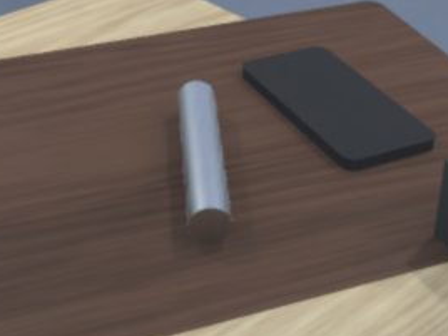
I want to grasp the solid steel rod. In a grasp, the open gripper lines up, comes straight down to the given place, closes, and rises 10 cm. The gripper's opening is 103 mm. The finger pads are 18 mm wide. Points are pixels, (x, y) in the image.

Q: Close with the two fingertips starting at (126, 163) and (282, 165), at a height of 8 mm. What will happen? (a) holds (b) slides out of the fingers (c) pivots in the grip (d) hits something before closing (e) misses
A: a
